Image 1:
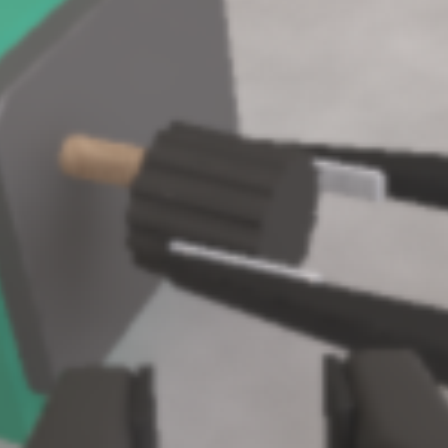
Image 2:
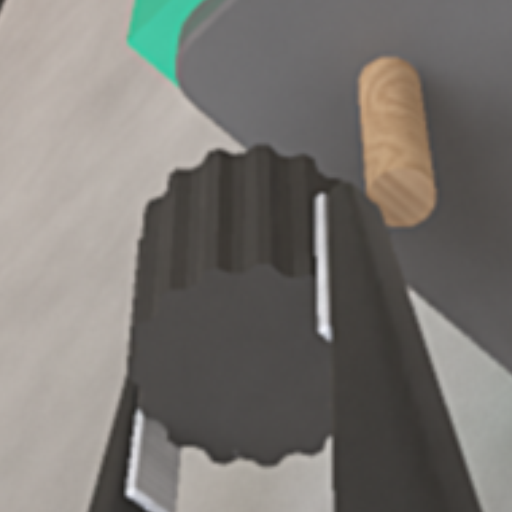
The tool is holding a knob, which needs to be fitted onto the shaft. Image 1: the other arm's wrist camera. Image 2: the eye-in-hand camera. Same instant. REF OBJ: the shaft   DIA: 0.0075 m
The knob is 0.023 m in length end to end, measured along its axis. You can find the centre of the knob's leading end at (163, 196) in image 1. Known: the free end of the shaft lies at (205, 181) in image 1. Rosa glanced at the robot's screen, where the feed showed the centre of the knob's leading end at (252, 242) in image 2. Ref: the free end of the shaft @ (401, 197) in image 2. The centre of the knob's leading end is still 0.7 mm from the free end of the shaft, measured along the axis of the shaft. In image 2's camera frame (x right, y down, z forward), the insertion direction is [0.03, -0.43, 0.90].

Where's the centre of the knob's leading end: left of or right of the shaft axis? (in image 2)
left
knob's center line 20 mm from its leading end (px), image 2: (253, 352)
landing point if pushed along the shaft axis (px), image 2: (252, 238)
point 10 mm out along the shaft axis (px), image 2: (406, 245)

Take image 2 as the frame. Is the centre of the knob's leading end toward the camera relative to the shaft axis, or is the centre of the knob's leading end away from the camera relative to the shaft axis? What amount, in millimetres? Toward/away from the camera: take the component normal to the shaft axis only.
away, 5 mm

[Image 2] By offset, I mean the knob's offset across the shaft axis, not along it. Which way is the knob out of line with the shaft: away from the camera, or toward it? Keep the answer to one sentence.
It is out of line away from the camera.
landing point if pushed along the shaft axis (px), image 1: (159, 195)
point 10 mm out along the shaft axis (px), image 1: (256, 191)

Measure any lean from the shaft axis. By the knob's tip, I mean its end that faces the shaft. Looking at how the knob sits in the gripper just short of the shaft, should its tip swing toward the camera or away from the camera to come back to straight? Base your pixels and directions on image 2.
Its tip should swing 2° away from the camera.

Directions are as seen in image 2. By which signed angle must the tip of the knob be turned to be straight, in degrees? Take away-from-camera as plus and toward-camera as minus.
+2°
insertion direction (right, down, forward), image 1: [-0.90, -0.18, 0.40]
